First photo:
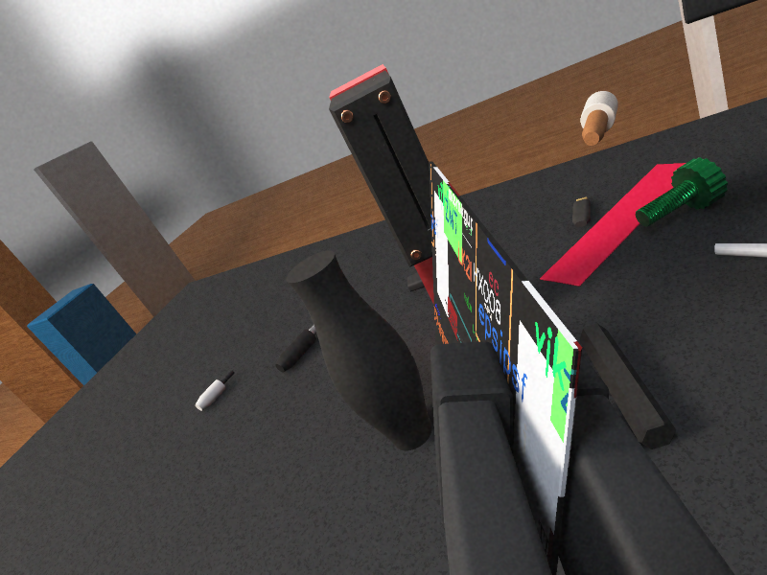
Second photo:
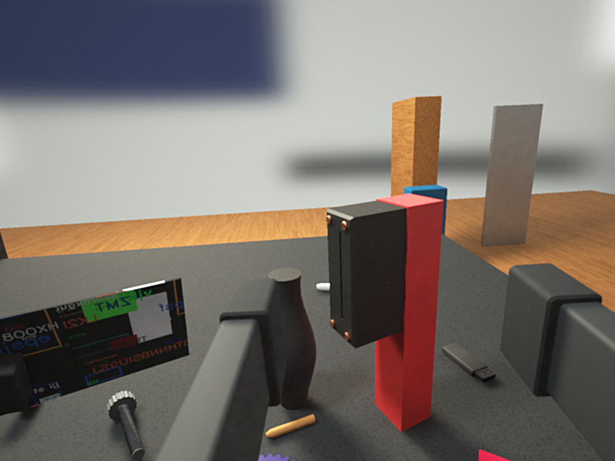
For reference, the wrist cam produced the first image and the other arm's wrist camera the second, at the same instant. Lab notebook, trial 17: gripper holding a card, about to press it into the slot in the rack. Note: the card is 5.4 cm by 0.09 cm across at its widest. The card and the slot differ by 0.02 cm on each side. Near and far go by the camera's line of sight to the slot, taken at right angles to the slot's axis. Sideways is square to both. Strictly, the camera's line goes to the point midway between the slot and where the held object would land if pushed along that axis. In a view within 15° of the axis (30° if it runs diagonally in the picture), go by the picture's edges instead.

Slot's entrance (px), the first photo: (403, 175)
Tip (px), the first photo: (433, 259)
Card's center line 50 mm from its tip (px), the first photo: (481, 364)
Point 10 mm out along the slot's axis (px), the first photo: (406, 181)
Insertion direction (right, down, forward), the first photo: [-0.06, -0.44, 0.90]
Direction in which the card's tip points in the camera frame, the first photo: [-0.09, -0.43, 0.90]
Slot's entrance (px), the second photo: (340, 276)
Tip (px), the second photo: (185, 319)
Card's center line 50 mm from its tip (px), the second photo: (57, 355)
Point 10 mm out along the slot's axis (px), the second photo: (325, 280)
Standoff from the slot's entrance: 85.6 mm
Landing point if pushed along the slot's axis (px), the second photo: (340, 278)
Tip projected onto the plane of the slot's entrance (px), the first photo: (404, 178)
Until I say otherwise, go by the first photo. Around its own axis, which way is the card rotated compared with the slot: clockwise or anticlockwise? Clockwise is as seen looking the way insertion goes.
Clockwise
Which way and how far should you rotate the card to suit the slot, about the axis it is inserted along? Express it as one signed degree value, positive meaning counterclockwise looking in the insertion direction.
+21.6°
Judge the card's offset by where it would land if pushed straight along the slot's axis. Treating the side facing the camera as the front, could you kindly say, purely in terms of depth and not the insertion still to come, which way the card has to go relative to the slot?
Toward the front
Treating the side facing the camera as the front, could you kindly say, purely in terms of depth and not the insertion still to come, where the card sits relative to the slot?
Behind it
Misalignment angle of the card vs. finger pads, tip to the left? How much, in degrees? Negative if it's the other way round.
+6.2
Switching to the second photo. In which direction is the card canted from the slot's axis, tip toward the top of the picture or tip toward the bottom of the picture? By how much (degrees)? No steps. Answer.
Up, 0.8°
